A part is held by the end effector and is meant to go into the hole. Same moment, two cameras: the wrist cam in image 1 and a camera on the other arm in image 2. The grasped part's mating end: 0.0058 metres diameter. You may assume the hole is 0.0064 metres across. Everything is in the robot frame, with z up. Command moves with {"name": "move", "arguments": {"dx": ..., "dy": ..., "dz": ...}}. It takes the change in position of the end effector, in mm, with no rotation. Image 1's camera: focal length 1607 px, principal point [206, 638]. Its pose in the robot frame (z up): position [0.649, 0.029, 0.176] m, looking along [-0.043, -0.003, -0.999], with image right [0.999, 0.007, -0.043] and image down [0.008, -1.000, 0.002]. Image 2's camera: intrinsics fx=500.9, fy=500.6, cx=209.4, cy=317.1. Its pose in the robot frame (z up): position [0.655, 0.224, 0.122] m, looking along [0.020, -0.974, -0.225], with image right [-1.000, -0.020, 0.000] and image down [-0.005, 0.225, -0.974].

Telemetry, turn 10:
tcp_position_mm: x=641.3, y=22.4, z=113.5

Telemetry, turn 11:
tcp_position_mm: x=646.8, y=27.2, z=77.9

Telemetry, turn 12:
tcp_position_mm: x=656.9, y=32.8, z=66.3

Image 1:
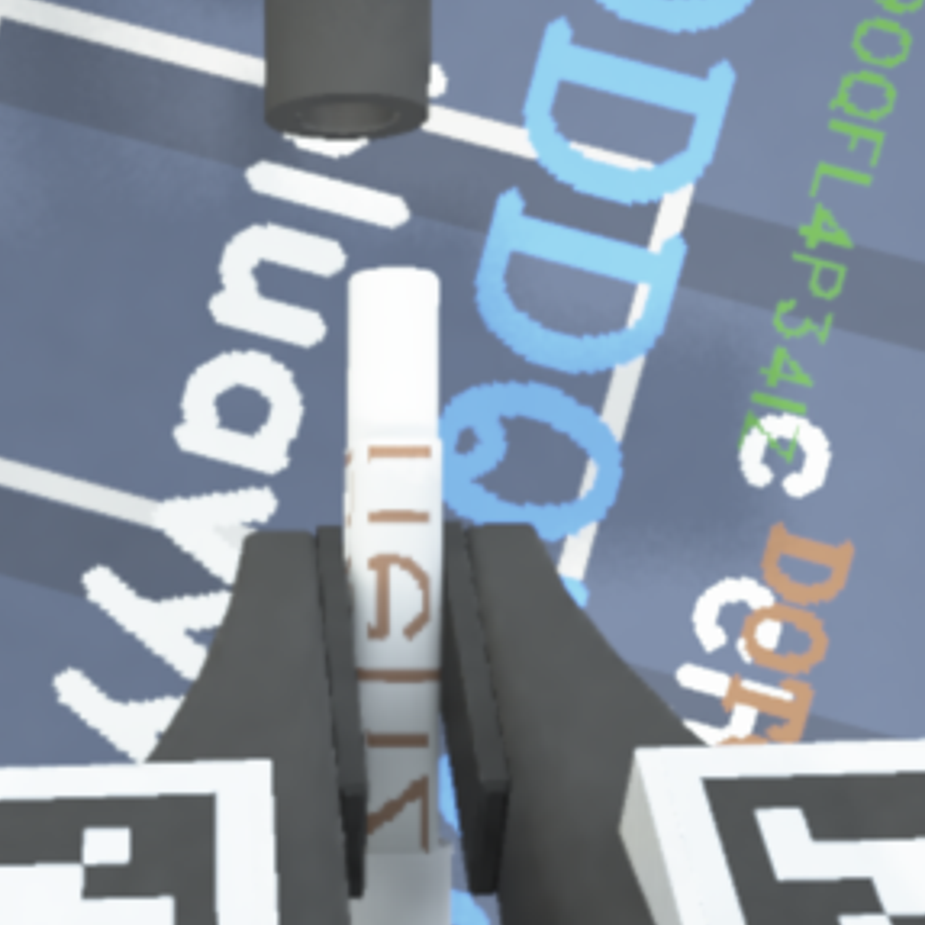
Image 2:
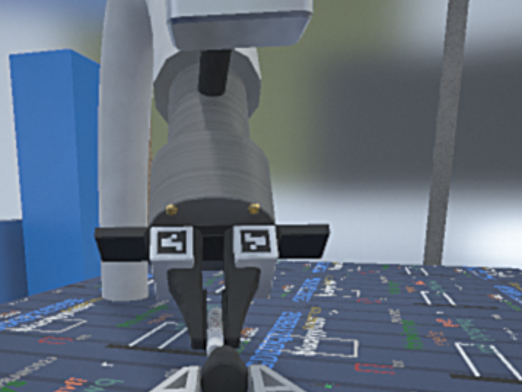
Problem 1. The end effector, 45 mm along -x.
{"name": "move", "arguments": {"dx": -45.0, "dy": 0.0, "dz": 0.0}}
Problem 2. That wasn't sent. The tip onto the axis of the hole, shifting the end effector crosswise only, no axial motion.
{"name": "move", "arguments": {"dx": -3.1, "dy": 0.0, "dz": -0.2}}
